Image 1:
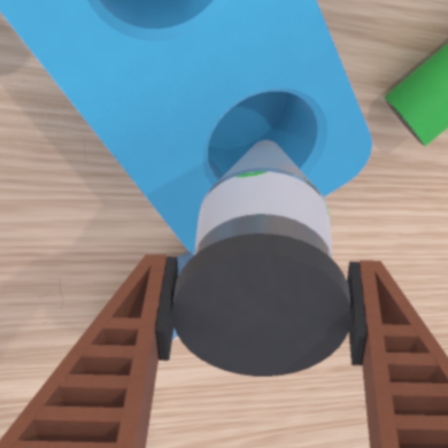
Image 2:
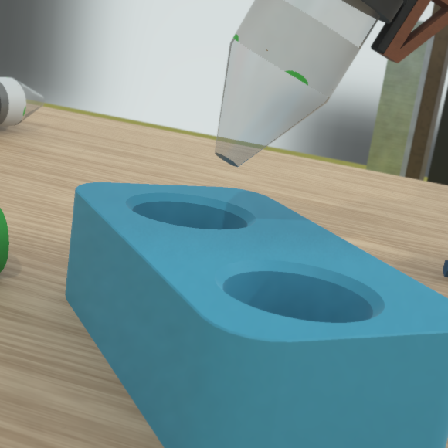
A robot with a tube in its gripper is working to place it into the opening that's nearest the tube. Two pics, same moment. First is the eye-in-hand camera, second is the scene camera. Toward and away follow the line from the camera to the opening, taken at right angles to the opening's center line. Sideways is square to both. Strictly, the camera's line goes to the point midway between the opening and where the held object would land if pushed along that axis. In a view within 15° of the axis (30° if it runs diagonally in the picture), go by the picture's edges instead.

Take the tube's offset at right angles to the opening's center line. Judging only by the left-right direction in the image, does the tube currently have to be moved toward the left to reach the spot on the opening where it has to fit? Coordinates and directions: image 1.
No

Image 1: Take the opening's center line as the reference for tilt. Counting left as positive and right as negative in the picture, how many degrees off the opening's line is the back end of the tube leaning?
19°

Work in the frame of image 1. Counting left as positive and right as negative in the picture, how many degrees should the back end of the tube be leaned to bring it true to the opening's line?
-19°

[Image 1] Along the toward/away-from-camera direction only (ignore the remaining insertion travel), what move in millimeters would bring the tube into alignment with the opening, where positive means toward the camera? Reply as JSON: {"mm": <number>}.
{"mm": -13.6}

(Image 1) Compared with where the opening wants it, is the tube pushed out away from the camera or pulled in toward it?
Pulled in

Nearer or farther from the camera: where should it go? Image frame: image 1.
farther

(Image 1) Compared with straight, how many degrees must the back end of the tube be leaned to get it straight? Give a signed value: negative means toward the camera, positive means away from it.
+11°

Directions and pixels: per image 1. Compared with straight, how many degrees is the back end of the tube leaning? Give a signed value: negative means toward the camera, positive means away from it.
-11°

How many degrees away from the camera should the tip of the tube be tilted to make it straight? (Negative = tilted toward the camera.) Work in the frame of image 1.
-11°
